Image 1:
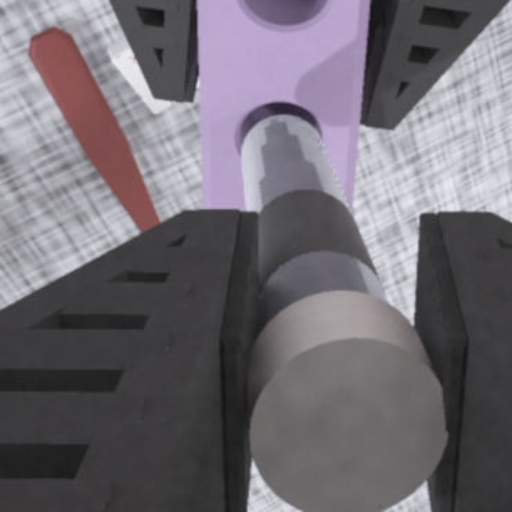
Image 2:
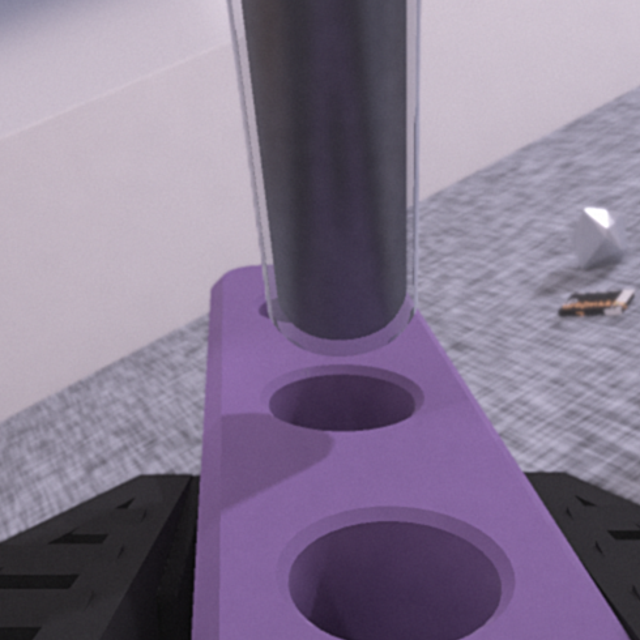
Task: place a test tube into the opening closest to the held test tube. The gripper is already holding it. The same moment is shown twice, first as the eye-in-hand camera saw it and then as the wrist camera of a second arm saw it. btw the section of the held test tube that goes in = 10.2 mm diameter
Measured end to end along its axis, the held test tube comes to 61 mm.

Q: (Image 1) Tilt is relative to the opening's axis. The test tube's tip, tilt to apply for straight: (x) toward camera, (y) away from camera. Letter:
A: x
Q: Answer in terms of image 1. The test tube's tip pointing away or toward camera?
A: away
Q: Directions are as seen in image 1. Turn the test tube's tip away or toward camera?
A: toward
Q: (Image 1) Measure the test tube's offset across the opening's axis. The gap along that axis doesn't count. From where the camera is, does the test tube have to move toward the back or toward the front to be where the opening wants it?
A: back
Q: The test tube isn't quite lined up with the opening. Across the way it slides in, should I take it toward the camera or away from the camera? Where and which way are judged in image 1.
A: away
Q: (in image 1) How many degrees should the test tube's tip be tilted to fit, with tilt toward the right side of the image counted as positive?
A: 5°
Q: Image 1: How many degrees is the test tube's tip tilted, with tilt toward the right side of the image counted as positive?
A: -5°
